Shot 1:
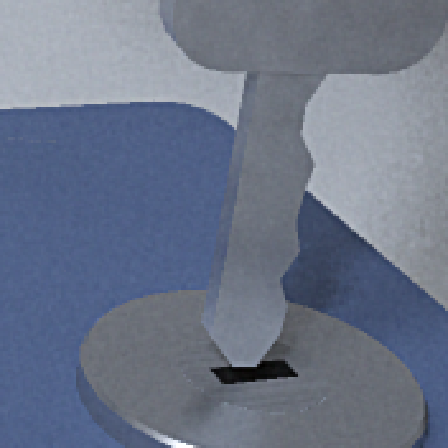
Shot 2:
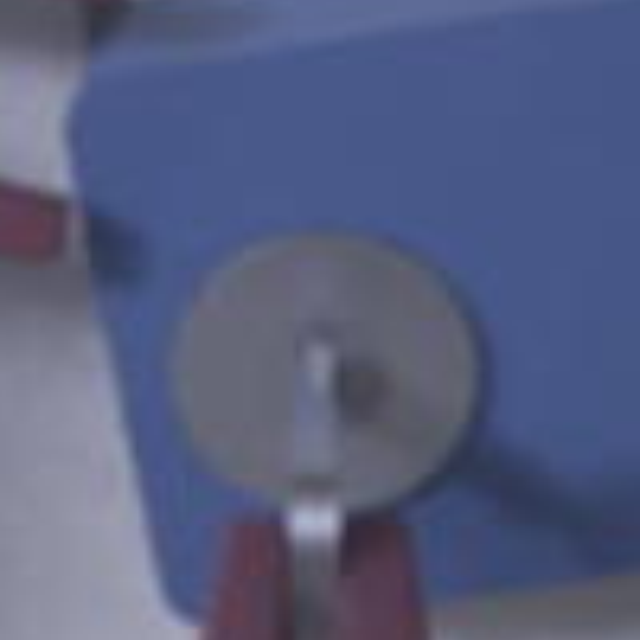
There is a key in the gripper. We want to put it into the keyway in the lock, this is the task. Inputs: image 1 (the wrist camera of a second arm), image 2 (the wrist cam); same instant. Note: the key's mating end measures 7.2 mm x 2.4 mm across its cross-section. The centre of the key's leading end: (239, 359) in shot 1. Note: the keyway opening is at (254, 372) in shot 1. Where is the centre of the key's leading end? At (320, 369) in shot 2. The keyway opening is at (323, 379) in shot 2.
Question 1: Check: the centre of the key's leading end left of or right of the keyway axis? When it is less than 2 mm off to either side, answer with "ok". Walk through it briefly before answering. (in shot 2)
Tip at (320, 369), keyway at (323, 379)
Gap along the axis ≈ 1.5 mm
Pushed straight in, it lands at (320, 363)
Its miss has a component of 3.2 px left
Scale that way ≈ 10.14 px/mm
Offset = 3.2 / 10.14 = 0.3 mm
Answer: ok

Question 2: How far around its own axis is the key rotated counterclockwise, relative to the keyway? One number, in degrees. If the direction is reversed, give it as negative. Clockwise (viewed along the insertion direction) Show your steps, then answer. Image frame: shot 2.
Across its tip, its midline runs from (308, 369) to (333, 369)
Matched to the keyway, that would run from (308, 370) to (332, 367)
So it's rolled about 8° clockwise
Answer: -8

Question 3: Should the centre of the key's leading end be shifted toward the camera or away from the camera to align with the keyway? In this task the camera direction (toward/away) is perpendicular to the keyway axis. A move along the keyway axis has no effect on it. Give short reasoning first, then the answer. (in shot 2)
Shot 2: tip at (320, 369), keyway at (323, 379)
Shot 1: tip at (239, 359), keyway at (254, 372)
Let g be the gap along the axis, d the offset away from shot 2's camera, and s the offset to the right in shot 2
s ≈ -0.3 mm
In shot 2 it looks -1.0 mm out along the axis: 0.4 g + 0.92 d = -1.0
In shot 1 it looks 0.8 mm out along the axis: 0.88 g + 0.2 d + 0.43 s = 0.8
Solving: g = 1.4 mm, d = -1.7 mm
Answer: away

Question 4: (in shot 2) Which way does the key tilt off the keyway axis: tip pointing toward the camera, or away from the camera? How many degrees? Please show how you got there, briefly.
Tip at (320, 369)
30 mm back along its center line: (318, 508)
If it were straight, that would be at (318, 508)
The difference has a component of 0.0 px toward the camera
At about 10.52 px/mm, that's 0.0 / 10.52 = 0.0 mm
Its tail end leans asin(0.0 / 30) = 0° that way
Answer: 0°
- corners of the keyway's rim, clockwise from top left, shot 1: (208, 368), (283, 360), (299, 376), (224, 385)
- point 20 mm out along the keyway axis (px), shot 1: (294, 164)
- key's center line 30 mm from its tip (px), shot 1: (299, 38)
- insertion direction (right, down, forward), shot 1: [-0.13, 0.93, 0.34]
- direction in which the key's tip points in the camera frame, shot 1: [-0.13, 0.93, 0.34]
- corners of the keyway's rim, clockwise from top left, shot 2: (303, 346), (331, 342), (343, 412), (315, 416)
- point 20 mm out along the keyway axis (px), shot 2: (322, 467)
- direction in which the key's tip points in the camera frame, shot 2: [-0.01, -0.25, 0.97]
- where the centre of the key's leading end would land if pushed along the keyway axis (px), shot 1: (236, 374)

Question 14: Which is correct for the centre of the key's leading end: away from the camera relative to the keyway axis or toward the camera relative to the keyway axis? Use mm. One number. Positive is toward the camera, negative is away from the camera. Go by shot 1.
1.0
